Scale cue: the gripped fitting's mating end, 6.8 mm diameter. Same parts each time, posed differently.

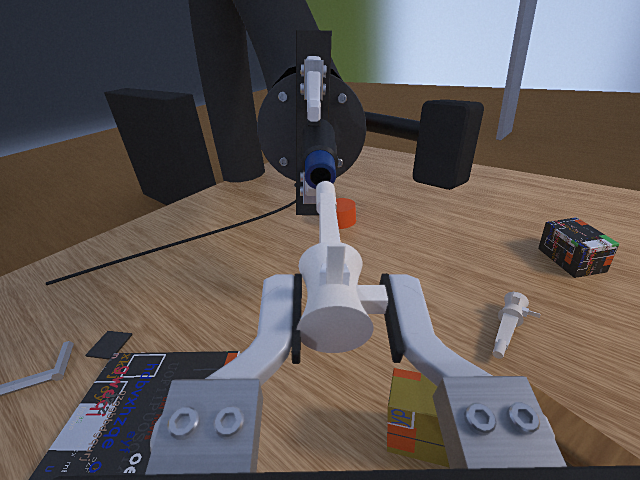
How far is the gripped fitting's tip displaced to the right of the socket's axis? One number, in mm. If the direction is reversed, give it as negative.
1.5
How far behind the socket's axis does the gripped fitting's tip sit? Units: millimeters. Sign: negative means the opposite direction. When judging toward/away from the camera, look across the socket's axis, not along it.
0.1
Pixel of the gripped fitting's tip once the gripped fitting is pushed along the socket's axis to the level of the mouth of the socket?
[324, 176]

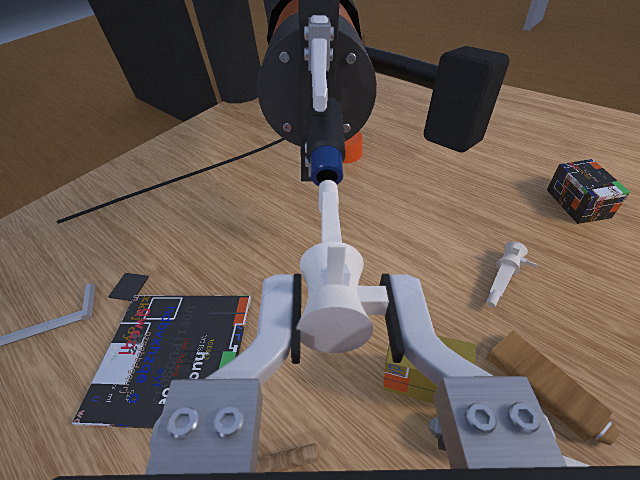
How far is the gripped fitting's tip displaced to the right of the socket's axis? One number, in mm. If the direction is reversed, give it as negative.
0.2
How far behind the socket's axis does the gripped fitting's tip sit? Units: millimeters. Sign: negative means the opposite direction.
0.2
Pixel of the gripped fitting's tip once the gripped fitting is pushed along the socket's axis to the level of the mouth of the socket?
[327, 177]

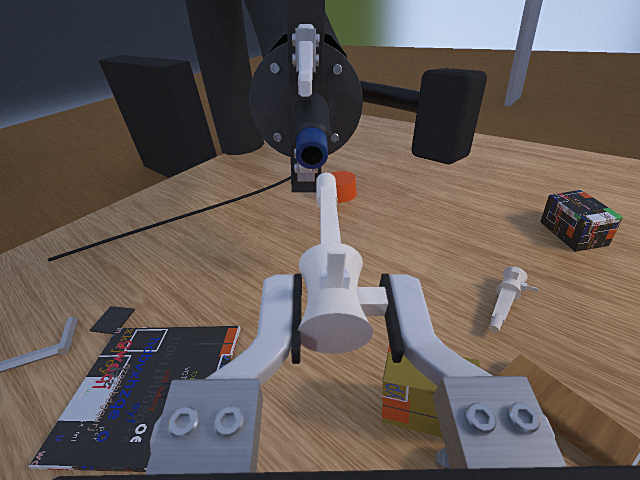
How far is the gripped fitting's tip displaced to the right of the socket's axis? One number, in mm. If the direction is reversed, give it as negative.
4.7
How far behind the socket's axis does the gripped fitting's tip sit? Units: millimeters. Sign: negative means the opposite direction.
3.8
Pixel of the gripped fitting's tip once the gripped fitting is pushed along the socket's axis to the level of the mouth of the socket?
[324, 164]

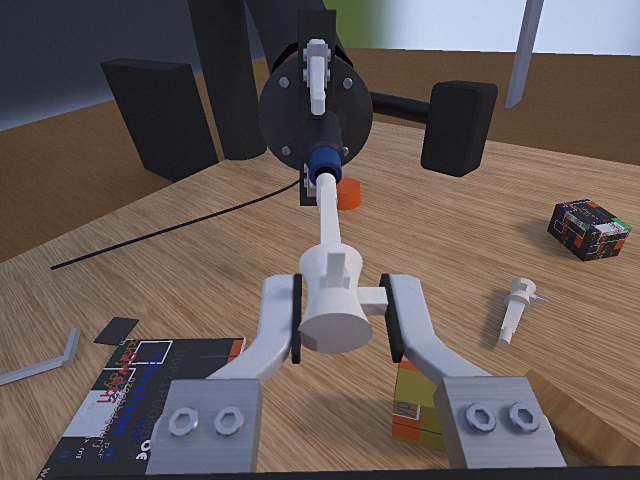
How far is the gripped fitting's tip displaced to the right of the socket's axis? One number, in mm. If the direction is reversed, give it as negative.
0.0
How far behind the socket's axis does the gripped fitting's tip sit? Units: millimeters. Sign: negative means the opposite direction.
0.0
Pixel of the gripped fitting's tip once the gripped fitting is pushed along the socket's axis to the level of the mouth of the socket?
[325, 175]

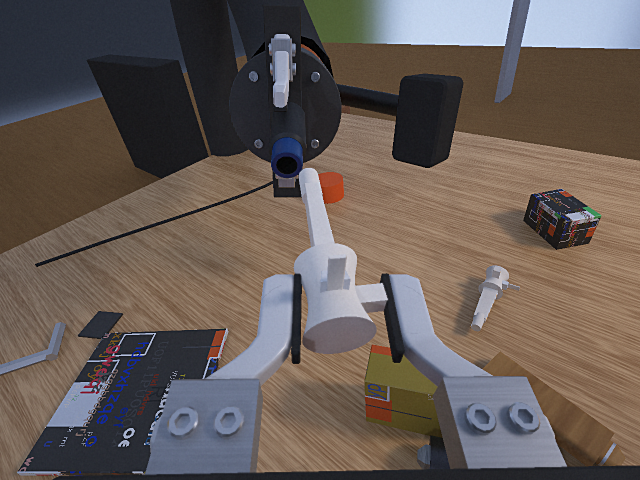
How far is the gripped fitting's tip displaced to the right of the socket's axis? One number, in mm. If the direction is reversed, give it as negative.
7.7
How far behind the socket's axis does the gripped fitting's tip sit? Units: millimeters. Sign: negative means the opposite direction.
-3.6
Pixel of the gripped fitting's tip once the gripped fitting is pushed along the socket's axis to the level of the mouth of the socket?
[307, 157]

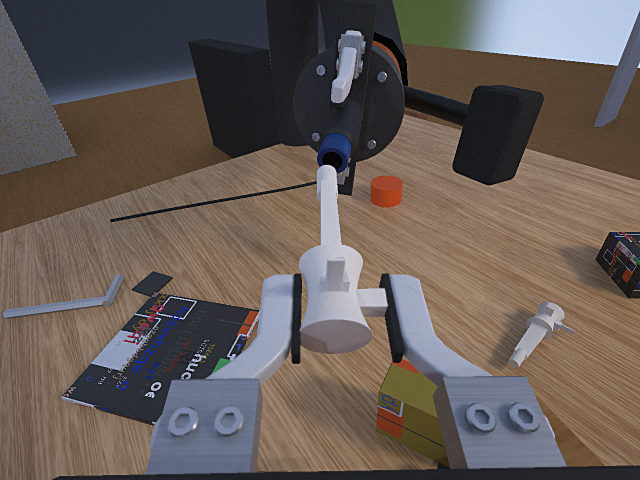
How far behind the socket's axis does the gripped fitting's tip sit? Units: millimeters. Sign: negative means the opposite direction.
-3.2
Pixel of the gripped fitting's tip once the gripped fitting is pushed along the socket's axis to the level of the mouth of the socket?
[332, 153]

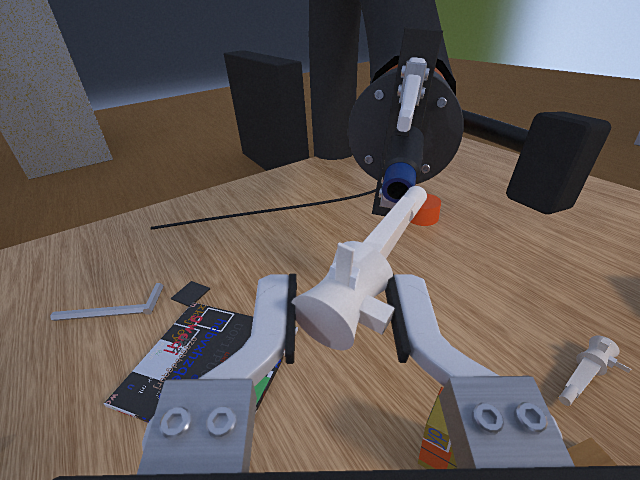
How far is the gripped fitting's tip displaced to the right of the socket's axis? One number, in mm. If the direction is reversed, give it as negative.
7.0
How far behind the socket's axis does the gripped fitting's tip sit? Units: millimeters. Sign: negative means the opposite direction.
-5.3
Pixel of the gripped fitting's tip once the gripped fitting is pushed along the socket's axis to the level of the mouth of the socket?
[419, 180]

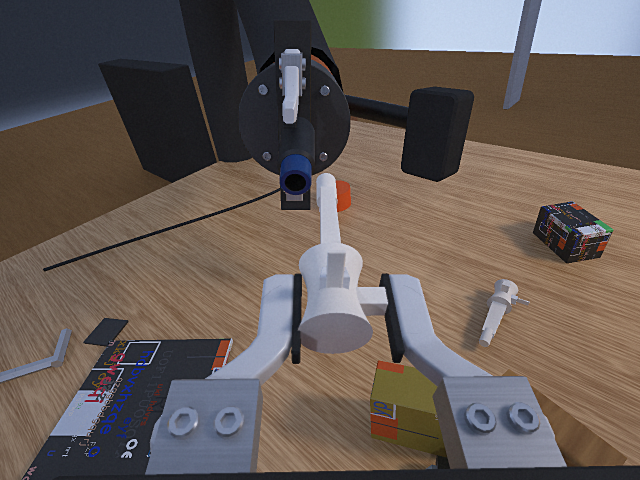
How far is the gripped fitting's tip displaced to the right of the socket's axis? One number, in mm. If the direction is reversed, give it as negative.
11.1
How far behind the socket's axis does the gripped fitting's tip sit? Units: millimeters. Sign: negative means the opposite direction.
-4.6
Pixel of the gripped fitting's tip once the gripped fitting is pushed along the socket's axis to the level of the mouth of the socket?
[325, 172]
